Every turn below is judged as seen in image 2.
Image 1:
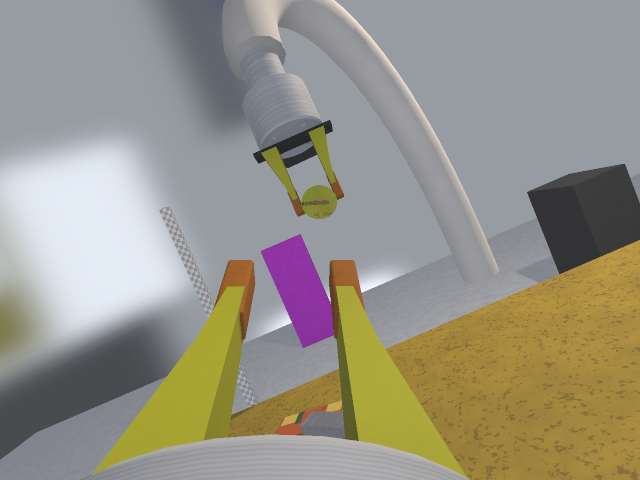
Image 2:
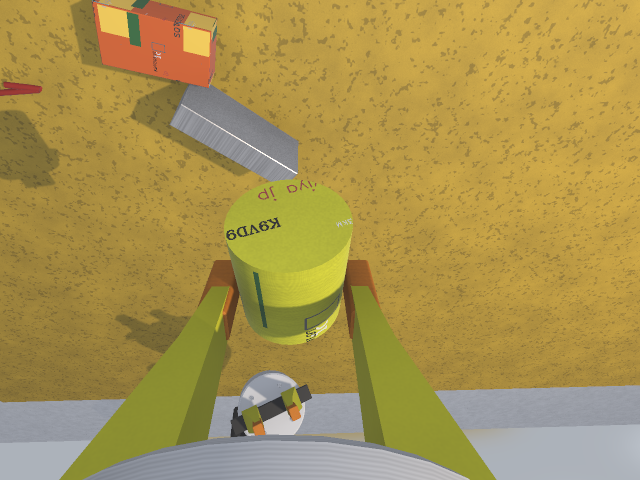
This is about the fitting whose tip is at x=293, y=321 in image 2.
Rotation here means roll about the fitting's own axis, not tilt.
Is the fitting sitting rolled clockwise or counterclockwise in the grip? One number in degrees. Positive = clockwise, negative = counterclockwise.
-20
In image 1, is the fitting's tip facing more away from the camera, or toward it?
Toward
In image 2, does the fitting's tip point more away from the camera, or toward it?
Away
